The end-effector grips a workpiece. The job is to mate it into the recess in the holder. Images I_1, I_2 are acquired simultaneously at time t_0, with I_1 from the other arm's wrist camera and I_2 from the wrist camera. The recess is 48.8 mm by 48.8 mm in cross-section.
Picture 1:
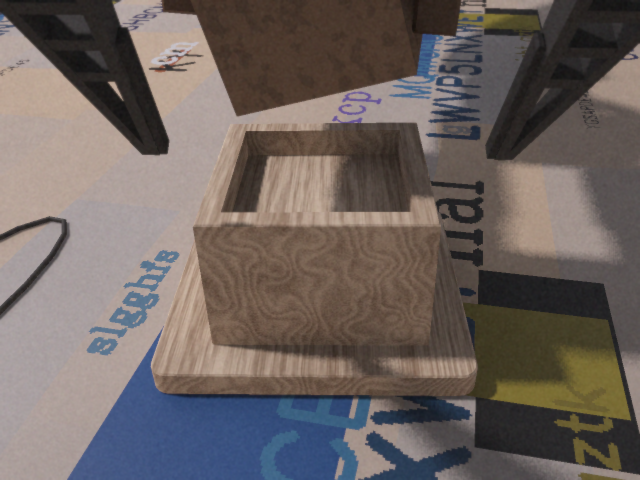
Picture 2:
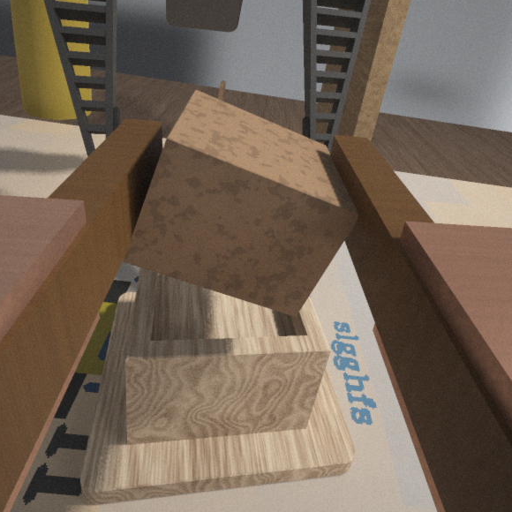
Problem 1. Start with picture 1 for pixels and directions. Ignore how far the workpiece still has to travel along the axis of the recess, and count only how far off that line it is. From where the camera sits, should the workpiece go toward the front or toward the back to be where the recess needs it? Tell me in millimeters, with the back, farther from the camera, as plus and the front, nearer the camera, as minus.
-9.7 mm
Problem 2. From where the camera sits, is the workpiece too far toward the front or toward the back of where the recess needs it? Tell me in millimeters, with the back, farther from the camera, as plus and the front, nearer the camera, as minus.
+9.7 mm
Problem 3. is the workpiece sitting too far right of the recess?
yes
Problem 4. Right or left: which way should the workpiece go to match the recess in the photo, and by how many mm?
Left, 5.4 mm
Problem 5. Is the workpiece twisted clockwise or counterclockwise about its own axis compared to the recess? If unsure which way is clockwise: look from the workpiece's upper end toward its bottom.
Clockwise
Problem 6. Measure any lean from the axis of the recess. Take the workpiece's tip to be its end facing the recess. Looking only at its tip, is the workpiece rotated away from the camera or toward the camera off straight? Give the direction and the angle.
Toward the camera, 2°
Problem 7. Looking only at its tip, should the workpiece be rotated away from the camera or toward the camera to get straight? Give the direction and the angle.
Away from the camera, 2°
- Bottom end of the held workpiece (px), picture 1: (337, 64)
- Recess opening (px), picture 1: (319, 166)
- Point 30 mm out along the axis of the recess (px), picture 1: (316, 62)
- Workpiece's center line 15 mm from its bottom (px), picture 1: (321, 9)
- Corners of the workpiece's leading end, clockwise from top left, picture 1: (278, 57), (425, 19), (417, 75), (236, 117)
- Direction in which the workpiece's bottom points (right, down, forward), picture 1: [0.29, 0.81, 0.51]
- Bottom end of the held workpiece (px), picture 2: (219, 240)
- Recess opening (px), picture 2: (225, 284)
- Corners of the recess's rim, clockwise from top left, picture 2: (159, 244), (276, 246), (307, 335), (149, 340)
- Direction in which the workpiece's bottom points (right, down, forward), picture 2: [-0.41, 0.82, 0.40]
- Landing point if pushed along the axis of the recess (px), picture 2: (212, 304)
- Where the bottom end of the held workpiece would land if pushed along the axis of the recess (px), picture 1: (338, 151)
